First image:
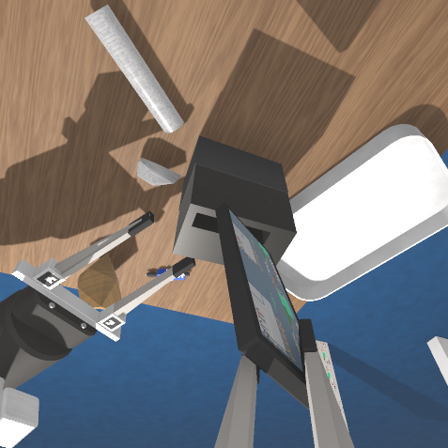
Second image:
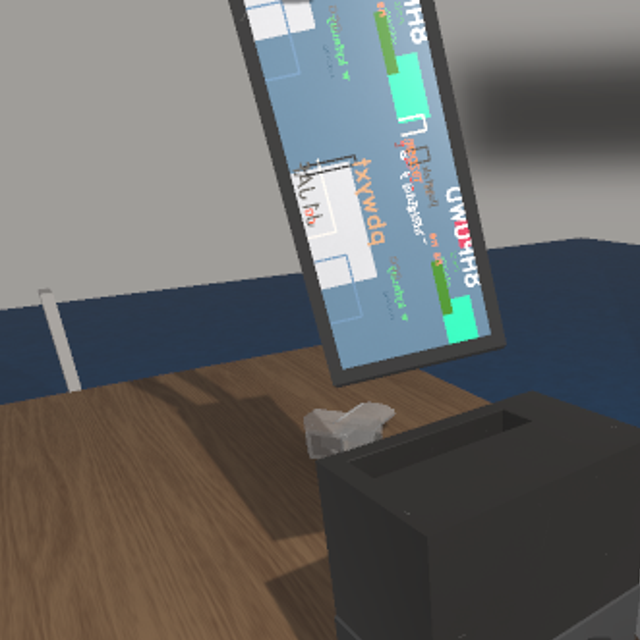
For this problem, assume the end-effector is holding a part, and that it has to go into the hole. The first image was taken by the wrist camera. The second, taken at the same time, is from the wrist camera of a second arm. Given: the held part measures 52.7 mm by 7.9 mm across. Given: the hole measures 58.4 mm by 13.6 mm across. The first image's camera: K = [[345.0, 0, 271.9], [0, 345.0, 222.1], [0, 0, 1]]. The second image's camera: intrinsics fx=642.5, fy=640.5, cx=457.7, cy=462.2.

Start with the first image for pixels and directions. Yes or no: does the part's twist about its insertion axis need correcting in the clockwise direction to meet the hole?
No
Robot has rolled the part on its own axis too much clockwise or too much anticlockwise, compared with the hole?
clockwise
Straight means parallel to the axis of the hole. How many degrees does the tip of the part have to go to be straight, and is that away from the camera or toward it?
17°, toward the camera
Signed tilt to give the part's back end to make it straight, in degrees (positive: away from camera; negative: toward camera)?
+17°
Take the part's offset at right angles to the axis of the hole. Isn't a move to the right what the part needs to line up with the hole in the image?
No
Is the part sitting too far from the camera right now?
No
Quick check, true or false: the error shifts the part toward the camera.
True
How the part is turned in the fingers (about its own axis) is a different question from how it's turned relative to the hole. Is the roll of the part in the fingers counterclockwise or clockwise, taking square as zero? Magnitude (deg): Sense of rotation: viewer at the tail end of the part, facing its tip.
33° counterclockwise
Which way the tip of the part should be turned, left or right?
It should be turned to the right.
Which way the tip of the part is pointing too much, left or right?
It points too much to the left.
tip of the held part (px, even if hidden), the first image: (243, 232)
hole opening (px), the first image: (232, 229)
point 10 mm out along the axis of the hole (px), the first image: (232, 238)
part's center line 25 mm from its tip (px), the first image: (249, 248)
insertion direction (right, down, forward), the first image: [-0.10, -0.64, 0.76]
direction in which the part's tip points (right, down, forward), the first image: [-0.21, -0.39, 0.90]
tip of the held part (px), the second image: (420, 367)
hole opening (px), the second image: (445, 439)
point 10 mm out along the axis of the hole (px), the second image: (444, 408)
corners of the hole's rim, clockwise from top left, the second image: (347, 461), (503, 409), (532, 420), (374, 478)
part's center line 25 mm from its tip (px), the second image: (400, 284)
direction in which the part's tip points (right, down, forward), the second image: [0.22, 0.95, 0.21]
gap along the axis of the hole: 18.0 mm
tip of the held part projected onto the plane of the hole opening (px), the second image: (423, 422)
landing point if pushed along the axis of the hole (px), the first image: (243, 215)
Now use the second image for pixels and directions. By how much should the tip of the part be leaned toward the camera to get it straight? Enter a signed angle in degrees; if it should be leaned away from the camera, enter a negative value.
-14°
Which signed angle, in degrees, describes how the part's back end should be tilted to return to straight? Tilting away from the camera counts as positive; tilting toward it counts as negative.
-14°
